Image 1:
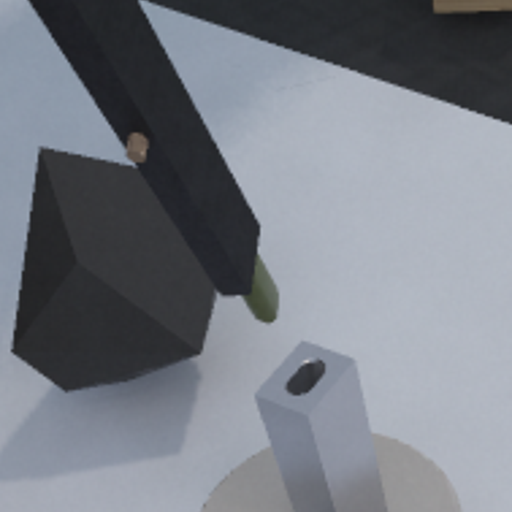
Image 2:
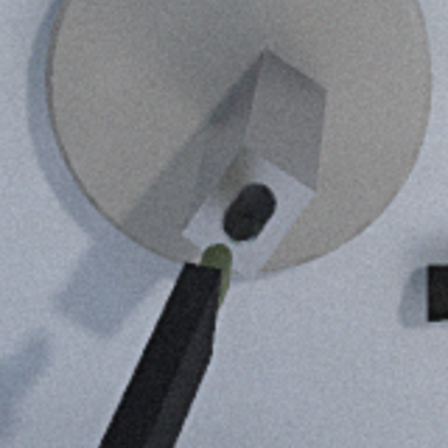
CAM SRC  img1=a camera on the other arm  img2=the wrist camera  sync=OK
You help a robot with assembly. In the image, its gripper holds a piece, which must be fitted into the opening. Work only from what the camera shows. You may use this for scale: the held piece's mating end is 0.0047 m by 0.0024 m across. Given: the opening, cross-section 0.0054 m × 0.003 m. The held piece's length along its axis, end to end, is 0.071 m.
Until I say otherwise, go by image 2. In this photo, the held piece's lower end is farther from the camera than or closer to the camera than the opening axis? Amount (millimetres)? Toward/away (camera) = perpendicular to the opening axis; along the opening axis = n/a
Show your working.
Image 2: tip at [220, 262], opening at [247, 214]
Image 1: tip at [270, 309], opening at [305, 376]
Let g be the gap along the axis, d the offset away from image 2's camera, and s the offset to the right in image 2
s ≈ -1.4 mm
In image 2 it looks 4.1 mm out along the axis: 0.35 g + 0.94 d + 0.01 s = 4.1
In image 1 it looks 7.2 mm out along the axis: 0.73 g - 0.63 d - 0.26 s = 7.2
Solving: g = 9.9 mm, d = 0.7 mm
Answer: Farther, 0.7 mm
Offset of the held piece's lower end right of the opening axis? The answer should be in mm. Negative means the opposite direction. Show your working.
Tip at [220, 262], opening at [247, 214]
Gap along the axis ≈ 10.0 mm
Pushed straight in, it lands at [229, 218]
Its miss has a component of 16.8 px left
Scale that way ≈ 12.0 px/mm
Offset = 16.8 / 12.0 = 1.4 mm
Answer: -1.4
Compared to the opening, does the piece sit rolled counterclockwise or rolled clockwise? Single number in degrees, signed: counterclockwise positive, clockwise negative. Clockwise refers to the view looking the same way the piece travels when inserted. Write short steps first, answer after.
Across its tip, its midline runs from [209, 260] to [230, 264]
Matched to the opening, that would run from [210, 256] to [229, 268]
So it's rolled about 26° counterclockwise
Answer: 26
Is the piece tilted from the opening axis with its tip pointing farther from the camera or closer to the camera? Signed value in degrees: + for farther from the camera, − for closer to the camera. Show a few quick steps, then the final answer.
If it were straight, the piece would be seen about 22° from end-on
It's seen about 34° from end-on
Its tail end leans 34 - 22 = 12° farther from the camera, so its tip points closer to the camera
Answer: -12
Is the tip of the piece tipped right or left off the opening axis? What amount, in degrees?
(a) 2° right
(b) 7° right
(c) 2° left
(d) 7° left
b
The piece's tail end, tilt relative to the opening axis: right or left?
Left
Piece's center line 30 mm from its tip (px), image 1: [115, 49]
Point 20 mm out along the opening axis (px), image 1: [261, 220]
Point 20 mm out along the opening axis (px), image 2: [229, 307]
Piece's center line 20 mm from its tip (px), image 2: [156, 406]
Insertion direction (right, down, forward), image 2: [0.09, -0.51, 0.86]
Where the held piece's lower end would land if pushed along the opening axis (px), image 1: [291, 380]
